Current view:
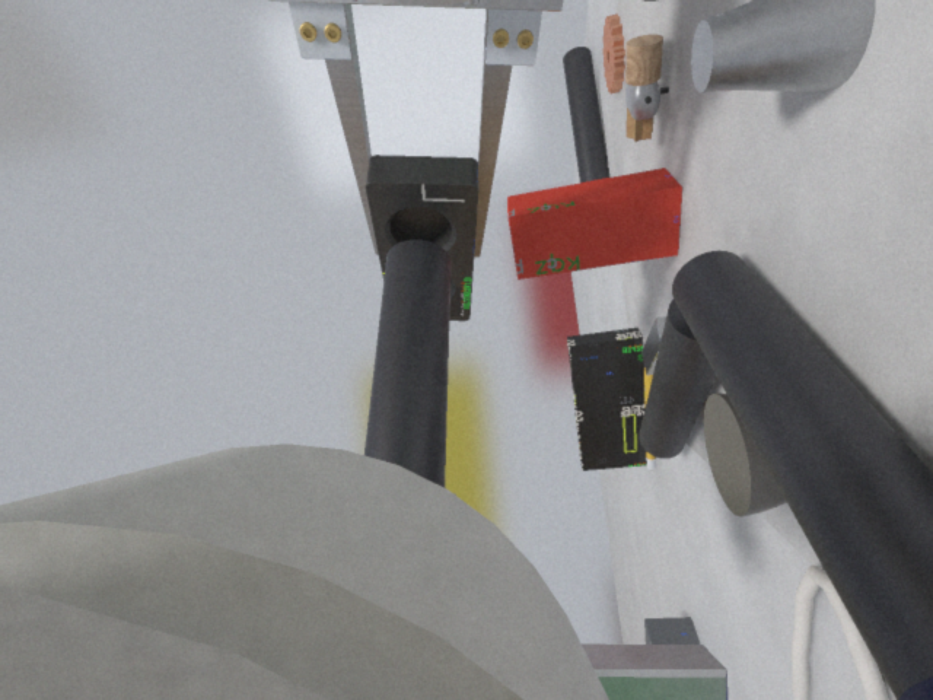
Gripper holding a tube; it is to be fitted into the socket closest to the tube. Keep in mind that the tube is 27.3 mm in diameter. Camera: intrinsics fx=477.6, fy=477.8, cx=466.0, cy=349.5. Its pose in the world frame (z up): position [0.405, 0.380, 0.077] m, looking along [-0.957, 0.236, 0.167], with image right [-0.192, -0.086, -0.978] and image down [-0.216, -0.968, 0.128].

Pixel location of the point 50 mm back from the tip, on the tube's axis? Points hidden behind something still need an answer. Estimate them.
(411,366)
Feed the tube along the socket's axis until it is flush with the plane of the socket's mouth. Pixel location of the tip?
(420,233)
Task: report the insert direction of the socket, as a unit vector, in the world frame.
[-0.29, 0.96, -0.03]
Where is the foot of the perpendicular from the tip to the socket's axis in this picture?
(418,262)
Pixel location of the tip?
(418,262)
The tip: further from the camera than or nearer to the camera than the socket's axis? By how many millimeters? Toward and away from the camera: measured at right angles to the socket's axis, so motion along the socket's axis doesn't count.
0 mm
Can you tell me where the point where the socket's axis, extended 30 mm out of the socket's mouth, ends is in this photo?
(417,288)
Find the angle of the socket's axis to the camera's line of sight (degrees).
46.9°
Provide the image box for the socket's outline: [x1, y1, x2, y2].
[389, 210, 451, 254]
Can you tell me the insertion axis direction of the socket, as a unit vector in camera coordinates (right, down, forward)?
[0.01, -0.87, 0.50]
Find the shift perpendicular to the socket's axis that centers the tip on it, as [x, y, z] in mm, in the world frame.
[0.0, 0.0, 0.0]
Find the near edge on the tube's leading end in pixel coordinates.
(420,240)
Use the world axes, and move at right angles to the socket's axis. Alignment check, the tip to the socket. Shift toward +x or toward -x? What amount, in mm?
0 mm
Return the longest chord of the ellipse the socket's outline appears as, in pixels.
63 px
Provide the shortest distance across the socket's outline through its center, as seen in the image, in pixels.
44 px
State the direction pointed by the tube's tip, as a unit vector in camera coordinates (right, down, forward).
[0.01, -0.87, 0.50]
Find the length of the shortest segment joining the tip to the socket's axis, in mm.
0 mm
